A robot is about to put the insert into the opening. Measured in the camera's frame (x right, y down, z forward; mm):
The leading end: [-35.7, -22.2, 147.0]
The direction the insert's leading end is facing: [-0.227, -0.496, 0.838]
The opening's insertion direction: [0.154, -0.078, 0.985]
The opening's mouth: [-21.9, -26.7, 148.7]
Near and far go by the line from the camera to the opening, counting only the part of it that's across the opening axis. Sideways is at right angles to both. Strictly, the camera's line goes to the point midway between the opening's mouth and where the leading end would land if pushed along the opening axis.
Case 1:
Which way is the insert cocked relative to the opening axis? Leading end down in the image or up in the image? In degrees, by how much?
up, 19°
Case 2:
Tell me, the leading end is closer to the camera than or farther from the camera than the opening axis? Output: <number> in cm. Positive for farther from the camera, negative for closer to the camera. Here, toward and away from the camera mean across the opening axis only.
1.2
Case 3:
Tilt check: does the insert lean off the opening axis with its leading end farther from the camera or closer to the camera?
farther
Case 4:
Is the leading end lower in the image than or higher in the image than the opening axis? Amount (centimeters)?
lower, 0.7 cm
